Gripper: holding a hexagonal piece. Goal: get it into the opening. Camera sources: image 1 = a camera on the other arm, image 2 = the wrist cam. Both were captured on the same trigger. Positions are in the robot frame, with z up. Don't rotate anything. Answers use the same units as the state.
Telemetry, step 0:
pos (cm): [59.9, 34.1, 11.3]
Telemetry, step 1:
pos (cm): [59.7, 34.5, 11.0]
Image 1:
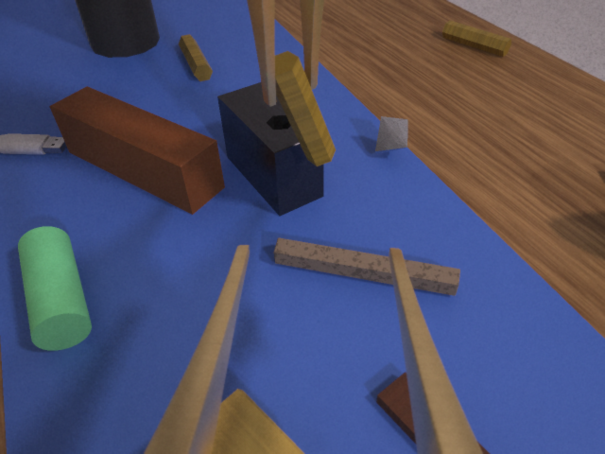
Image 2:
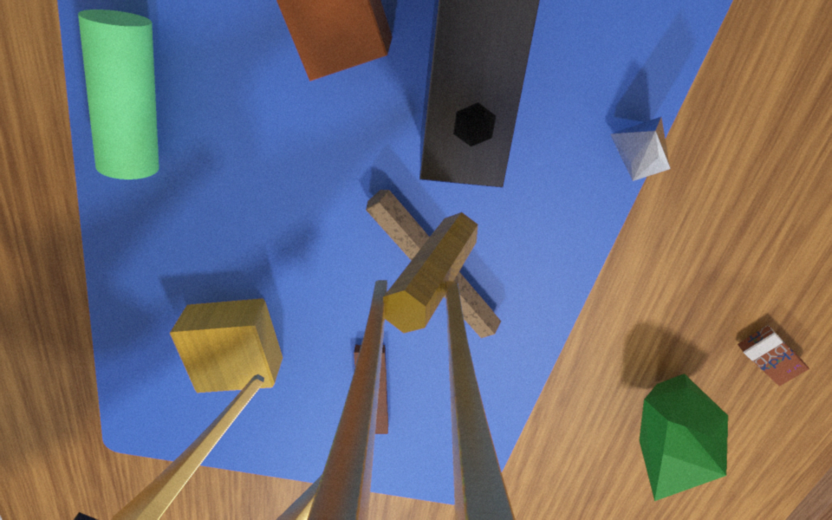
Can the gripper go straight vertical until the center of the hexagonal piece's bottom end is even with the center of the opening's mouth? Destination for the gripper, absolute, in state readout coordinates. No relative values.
[59.7, 34.5, 10.8]
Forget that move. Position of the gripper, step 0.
[59.9, 34.1, 11.3]
